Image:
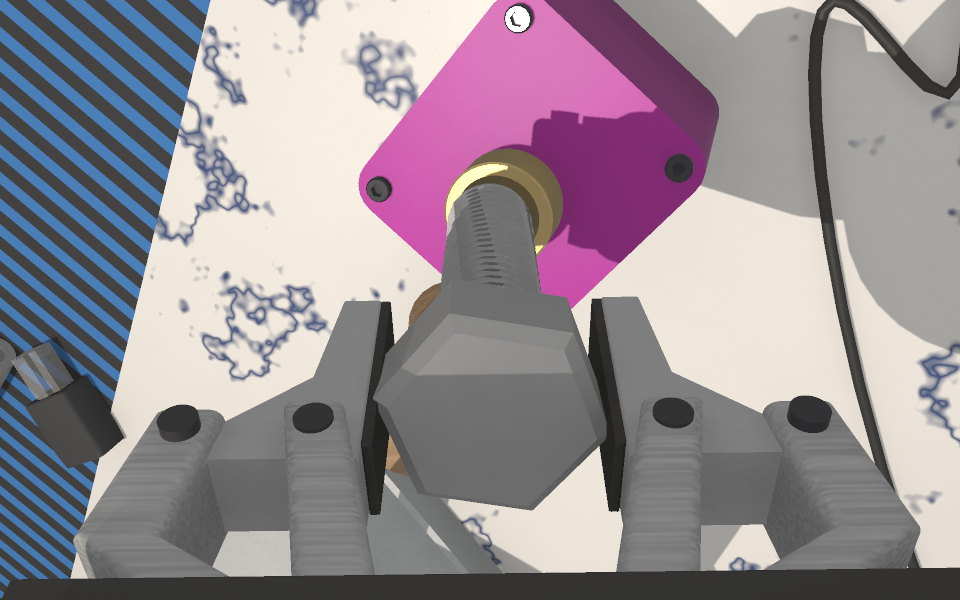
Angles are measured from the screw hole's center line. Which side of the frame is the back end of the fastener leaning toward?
Right
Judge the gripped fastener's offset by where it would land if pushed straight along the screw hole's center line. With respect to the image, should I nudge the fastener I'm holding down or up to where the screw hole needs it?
down
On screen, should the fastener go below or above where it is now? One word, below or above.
below
